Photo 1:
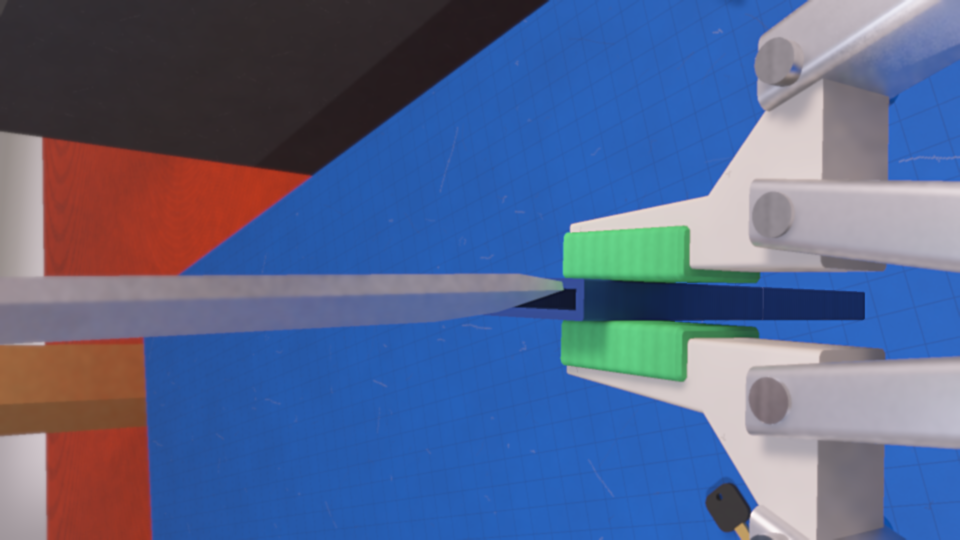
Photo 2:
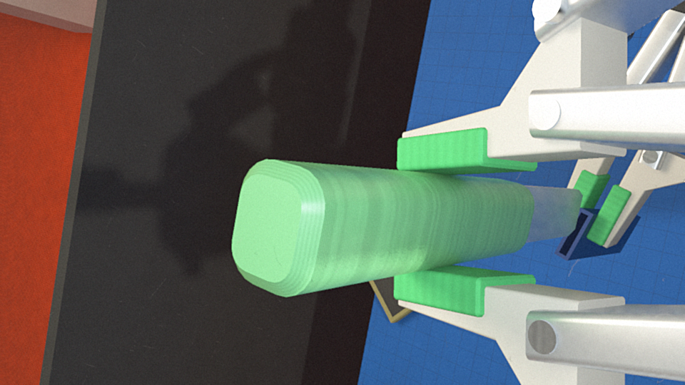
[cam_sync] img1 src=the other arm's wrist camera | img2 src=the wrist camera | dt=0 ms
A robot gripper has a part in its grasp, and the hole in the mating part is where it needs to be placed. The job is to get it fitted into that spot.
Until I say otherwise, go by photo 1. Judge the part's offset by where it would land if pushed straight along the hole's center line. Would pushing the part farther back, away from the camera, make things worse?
No
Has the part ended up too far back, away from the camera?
No
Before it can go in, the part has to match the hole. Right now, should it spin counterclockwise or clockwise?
clockwise
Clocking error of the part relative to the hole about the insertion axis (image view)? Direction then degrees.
CCW 15 deg
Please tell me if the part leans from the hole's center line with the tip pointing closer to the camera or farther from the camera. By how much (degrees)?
Closer, 1 degree
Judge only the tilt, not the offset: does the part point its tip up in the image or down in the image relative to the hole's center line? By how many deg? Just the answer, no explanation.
Up, 2 degrees
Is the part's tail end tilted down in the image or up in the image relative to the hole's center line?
Down
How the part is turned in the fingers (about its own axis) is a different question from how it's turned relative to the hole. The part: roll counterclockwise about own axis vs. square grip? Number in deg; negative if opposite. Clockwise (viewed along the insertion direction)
-13
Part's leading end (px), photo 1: (528, 297)
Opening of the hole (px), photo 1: (530, 297)
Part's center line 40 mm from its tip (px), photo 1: (173, 308)
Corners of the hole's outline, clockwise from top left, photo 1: (489, 286), (576, 288), (575, 310), (488, 306)
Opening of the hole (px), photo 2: (573, 234)
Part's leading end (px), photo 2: (577, 211)
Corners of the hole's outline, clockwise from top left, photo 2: (581, 212), (588, 215), (565, 256), (558, 252)
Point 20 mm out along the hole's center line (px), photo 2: (553, 234)
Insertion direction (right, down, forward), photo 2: [0.62, 0.05, 0.79]
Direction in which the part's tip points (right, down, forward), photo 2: [0.59, 0.02, 0.80]
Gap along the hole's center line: 8.5 mm
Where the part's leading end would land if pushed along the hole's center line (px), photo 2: (585, 212)
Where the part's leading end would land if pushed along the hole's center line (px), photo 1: (579, 298)
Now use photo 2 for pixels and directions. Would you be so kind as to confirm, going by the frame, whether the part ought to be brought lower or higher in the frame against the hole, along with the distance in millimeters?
Lower, 7.4 mm
